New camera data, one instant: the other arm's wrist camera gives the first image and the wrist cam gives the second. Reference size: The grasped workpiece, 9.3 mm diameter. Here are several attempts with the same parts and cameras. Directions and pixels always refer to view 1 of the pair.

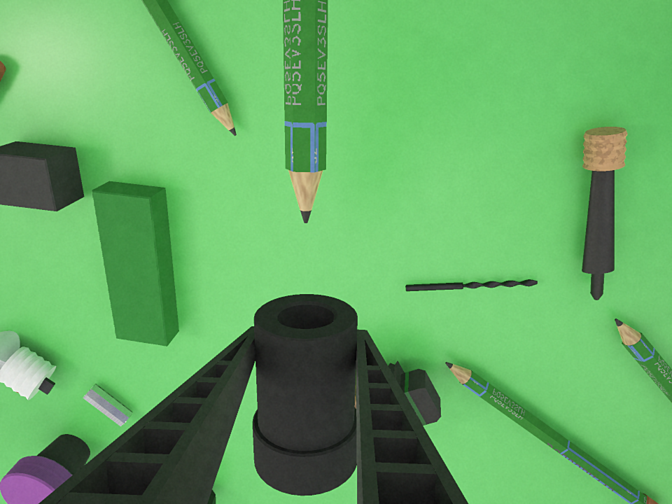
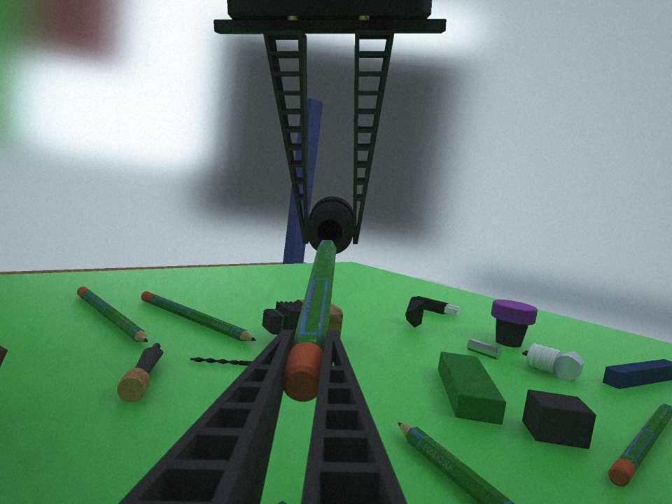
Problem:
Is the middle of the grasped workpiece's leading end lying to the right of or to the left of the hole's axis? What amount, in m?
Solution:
0.000 m
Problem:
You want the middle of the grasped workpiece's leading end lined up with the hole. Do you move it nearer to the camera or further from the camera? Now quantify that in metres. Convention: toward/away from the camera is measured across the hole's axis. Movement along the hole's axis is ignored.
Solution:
0.000 m
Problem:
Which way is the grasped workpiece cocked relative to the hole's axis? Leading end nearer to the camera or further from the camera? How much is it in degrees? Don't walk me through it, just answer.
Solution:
0.0°
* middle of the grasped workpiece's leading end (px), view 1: (305, 222)
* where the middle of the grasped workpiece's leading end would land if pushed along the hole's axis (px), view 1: (306, 314)

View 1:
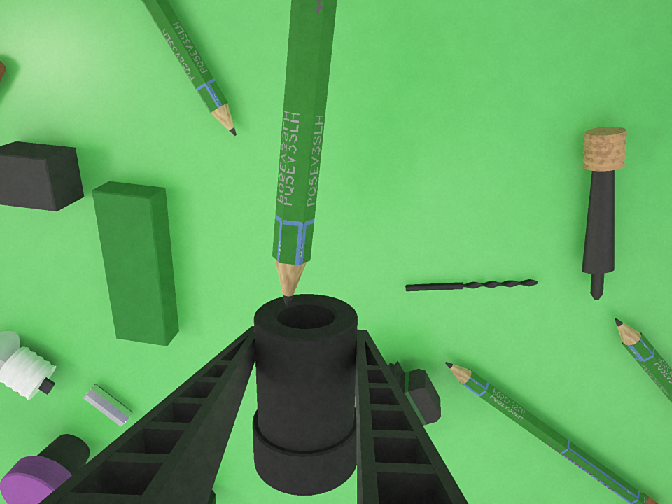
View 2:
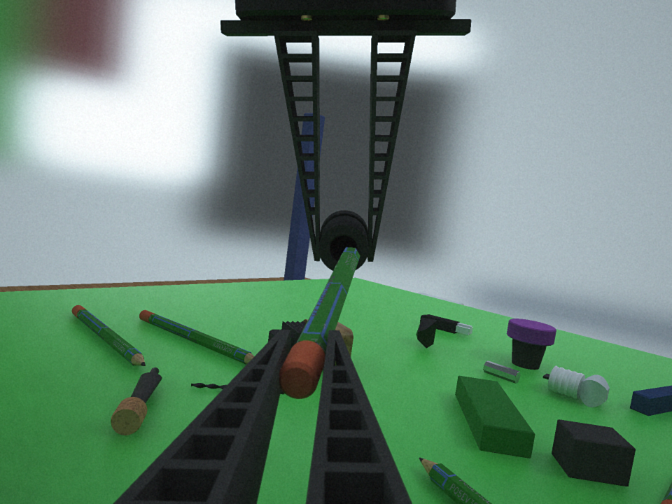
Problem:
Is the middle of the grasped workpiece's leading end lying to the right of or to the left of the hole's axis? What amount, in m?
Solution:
left, 0.005 m
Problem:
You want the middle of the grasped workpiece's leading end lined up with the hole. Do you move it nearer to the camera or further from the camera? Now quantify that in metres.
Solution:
nearer, 0.001 m
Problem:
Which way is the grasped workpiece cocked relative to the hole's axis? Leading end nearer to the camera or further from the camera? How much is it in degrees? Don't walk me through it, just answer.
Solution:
further, 0.8°
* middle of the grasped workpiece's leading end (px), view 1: (287, 305)
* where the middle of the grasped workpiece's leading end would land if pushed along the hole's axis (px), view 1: (287, 313)
